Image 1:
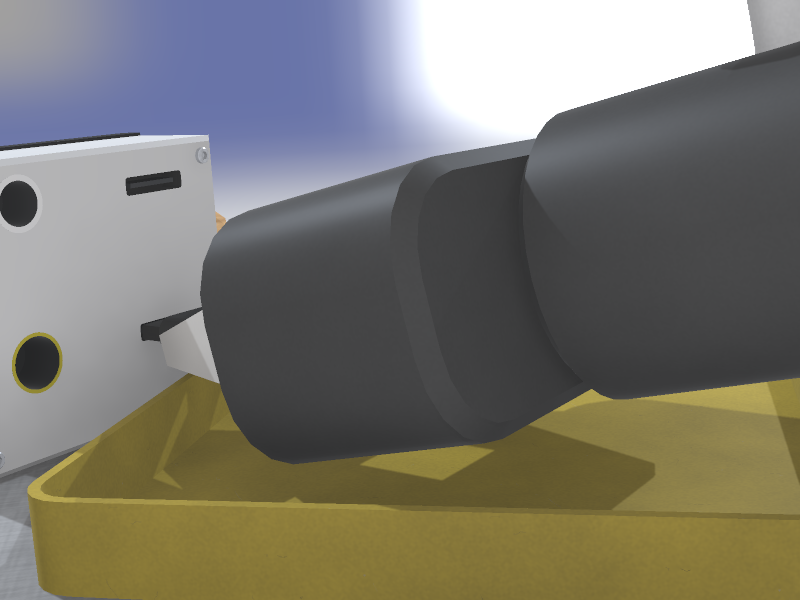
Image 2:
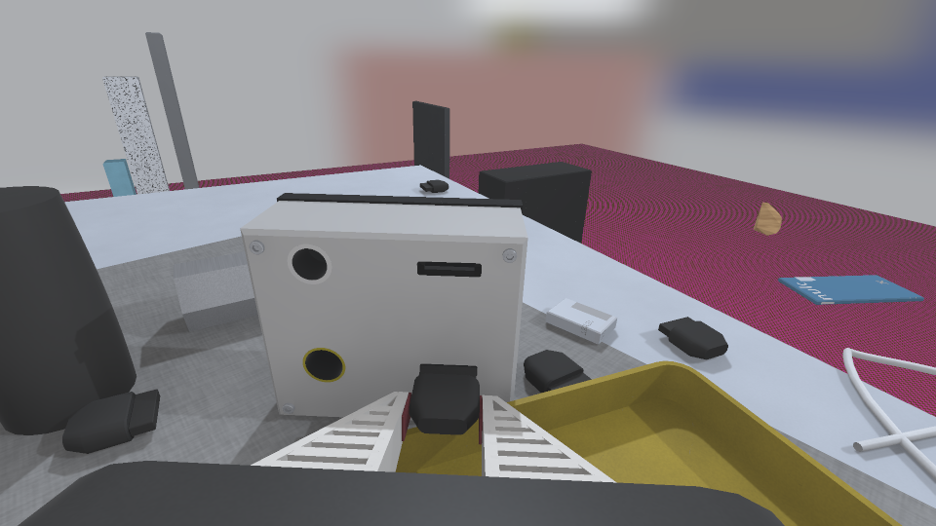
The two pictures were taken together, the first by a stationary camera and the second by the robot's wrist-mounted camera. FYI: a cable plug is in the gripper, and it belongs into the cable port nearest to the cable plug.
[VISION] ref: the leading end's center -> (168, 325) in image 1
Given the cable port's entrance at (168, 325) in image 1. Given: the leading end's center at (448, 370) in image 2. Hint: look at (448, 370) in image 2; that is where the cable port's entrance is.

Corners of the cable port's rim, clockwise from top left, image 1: (139, 324), (193, 309), (194, 326), (141, 341)
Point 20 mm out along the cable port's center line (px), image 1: (219, 331)
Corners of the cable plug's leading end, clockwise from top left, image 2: (420, 364), (476, 366), (475, 376), (420, 373)
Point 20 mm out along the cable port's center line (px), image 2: (444, 410)
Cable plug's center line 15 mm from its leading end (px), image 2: (445, 399)
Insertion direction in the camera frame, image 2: [0.04, -0.42, 0.91]
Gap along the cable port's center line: 0.2 mm
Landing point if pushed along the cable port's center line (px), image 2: (448, 370)
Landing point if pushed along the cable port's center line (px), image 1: (167, 325)
